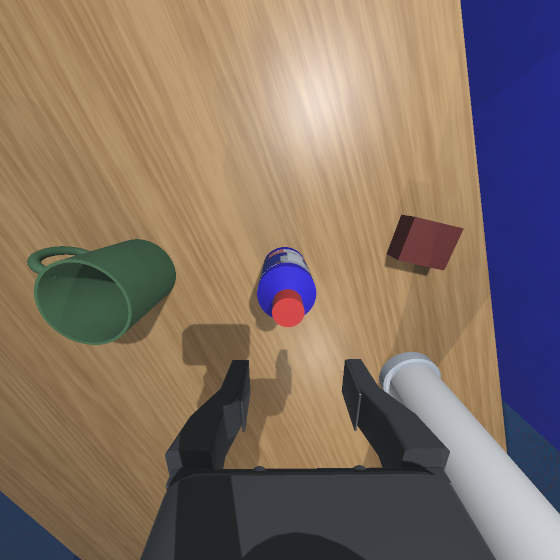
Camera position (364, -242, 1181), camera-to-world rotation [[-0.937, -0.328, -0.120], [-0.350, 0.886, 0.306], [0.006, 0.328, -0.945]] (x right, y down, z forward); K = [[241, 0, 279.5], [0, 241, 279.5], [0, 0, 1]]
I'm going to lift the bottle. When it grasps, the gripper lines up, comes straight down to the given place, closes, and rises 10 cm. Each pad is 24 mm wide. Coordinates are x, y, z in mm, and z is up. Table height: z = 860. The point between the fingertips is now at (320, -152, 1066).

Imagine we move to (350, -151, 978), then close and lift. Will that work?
No

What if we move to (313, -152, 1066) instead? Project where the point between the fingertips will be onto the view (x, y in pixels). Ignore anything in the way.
(307, 379)

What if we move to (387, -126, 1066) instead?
(174, 377)

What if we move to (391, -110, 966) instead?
(207, 317)

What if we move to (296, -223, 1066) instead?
(391, 282)
